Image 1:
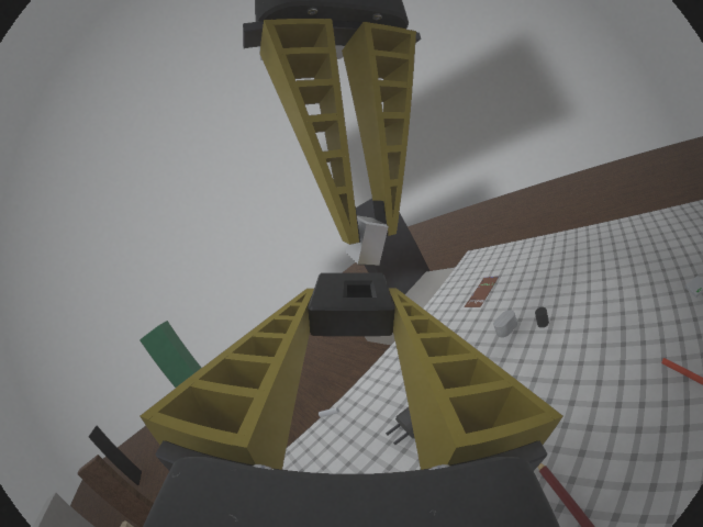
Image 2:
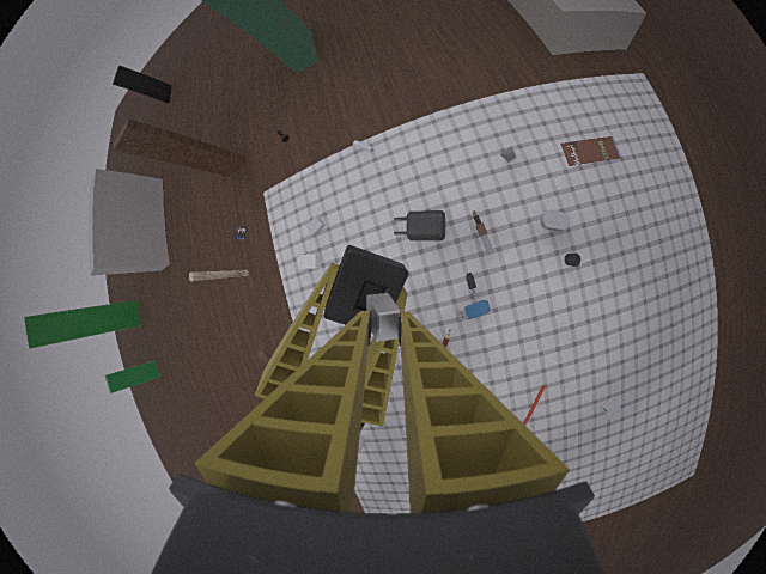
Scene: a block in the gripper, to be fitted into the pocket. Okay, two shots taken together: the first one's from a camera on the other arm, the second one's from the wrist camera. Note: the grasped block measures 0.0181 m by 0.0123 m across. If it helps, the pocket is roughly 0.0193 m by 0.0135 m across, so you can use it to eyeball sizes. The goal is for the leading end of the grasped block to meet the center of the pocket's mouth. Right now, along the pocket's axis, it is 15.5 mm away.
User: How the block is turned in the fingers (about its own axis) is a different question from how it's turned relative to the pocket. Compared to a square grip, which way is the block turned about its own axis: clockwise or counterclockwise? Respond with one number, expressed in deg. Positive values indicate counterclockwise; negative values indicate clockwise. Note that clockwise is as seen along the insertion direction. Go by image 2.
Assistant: -1

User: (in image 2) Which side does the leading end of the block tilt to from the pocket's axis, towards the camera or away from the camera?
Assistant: towards

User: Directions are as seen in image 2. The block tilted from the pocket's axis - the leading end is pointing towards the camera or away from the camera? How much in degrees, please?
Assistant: towards, 6°

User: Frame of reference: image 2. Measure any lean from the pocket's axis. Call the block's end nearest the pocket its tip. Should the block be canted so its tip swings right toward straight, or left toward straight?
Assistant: Right

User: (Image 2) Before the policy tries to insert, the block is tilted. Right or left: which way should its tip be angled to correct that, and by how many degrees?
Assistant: Right, 9 degrees

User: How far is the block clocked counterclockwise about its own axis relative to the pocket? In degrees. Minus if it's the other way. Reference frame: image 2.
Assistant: 21

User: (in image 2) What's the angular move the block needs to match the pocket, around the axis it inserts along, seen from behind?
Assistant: 21 degrees clockwise

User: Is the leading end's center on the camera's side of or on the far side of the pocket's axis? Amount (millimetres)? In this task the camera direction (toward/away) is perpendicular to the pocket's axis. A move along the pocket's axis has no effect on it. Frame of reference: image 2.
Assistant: camera's side, 1.8 mm

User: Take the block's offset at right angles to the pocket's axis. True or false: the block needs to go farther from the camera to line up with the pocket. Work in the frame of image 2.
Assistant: True
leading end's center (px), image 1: [361, 259]
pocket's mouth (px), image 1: [359, 288]
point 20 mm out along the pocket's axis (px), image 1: [359, 253]
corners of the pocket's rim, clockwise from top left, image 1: [347, 281], [370, 281], [372, 295], [346, 295]
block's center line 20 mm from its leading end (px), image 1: [369, 224]
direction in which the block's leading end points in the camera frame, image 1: [-0.19, 0.93, 0.31]
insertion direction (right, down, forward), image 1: [0.00, 0.95, 0.31]
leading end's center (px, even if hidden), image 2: [376, 307]
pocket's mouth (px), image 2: [370, 300]
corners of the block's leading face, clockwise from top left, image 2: [368, 295], [385, 293], [384, 317], [368, 319]
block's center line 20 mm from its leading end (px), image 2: [387, 324]
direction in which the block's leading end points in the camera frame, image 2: [-0.30, -0.42, 0.86]
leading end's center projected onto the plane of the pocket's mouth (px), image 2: [374, 296]
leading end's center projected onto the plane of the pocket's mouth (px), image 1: [361, 286]

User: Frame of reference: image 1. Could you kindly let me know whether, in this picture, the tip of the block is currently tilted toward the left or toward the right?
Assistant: The tip is tilted toward the left.

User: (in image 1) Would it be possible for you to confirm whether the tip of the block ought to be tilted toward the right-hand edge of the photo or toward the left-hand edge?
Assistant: It ought to be tilted toward the right-hand edge.
